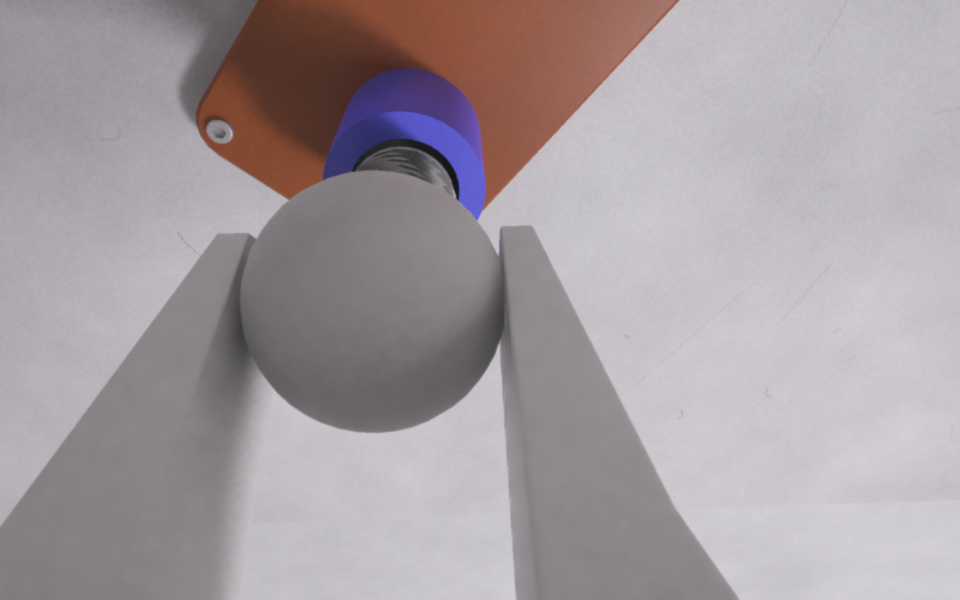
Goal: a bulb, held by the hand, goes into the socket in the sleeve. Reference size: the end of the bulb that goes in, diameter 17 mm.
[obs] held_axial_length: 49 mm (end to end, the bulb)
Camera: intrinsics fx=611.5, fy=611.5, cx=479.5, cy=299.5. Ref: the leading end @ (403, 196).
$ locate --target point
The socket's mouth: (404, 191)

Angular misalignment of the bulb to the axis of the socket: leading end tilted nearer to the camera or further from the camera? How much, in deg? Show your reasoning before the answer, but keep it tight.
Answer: If it were straight, the bulb would be seen about 27° from end-on
It's seen about 19° from end-on
Its rear end leans 27 - 19 = 8° nearer to the camera, so its leading end points further from the camera
Answer: further, 8°

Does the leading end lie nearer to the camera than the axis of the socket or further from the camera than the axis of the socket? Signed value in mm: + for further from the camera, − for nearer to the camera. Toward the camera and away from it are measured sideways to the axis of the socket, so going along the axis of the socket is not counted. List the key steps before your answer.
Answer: Leading end at (403, 196), socket at (404, 191)
Gap along the axis ≈ 2.1 mm
Pushed straight in, it lands at (403, 190)
Its miss has a component of 0.5 px nearer to the camera
Scale that way ≈ 5.58 px/mm
Offset = 0.5 / 5.58 = 0.1 mm
Answer: -0.1

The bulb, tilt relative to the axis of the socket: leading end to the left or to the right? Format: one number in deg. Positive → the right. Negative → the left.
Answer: 2
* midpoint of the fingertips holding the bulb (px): (384, 270)
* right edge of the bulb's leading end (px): (450, 204)
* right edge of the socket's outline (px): (458, 199)
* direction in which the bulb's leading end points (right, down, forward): [-0.03, -0.48, 0.88]
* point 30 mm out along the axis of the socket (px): (390, 301)
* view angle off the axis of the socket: 27°
